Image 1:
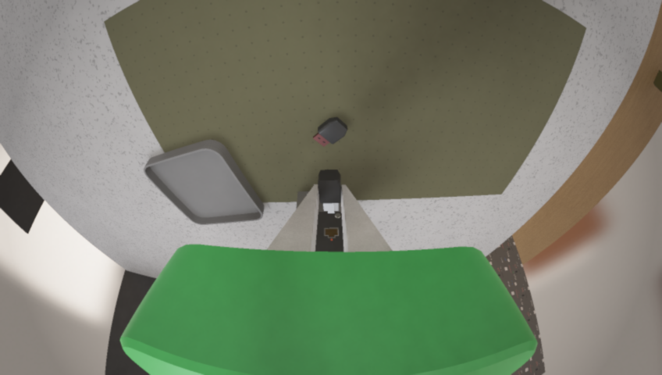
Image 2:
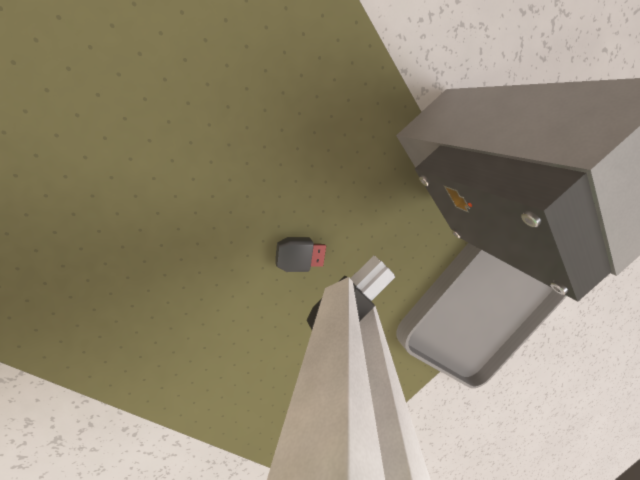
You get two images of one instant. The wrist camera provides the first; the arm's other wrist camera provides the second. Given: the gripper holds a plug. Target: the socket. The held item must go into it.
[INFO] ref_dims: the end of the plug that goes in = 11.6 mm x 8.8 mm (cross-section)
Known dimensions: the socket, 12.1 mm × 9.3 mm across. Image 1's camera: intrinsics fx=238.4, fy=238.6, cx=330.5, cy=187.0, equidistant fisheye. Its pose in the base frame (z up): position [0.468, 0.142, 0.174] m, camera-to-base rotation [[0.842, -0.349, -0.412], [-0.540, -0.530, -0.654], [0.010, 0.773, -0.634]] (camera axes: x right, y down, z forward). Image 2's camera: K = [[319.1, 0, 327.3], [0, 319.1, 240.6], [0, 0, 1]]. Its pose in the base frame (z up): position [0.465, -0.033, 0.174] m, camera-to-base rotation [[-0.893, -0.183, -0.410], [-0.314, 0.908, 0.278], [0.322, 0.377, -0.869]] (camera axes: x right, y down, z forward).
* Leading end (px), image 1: (331, 207)
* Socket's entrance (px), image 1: (331, 231)
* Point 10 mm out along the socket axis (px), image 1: (331, 226)
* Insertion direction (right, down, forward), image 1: [0.01, 0.63, 0.77]
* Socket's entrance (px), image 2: (456, 199)
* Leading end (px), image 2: (384, 265)
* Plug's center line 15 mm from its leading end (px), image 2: (360, 290)
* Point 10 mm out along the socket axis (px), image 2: (439, 214)
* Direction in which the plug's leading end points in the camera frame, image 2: [0.71, -0.71, 0.00]
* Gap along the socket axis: 43.0 mm
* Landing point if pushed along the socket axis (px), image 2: (458, 199)
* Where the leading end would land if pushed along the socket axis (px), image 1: (331, 233)

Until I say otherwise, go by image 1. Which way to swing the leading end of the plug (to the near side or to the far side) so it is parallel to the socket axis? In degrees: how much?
Near side, 2°

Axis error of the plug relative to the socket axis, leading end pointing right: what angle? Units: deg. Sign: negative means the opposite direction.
2

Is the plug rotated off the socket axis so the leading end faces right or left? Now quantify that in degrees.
Right, 2°

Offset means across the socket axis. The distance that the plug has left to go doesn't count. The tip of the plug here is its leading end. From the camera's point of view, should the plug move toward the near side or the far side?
Toward the far side.

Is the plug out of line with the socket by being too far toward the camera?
Yes

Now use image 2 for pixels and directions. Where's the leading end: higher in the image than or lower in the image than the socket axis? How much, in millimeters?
Lower, 0.7 mm
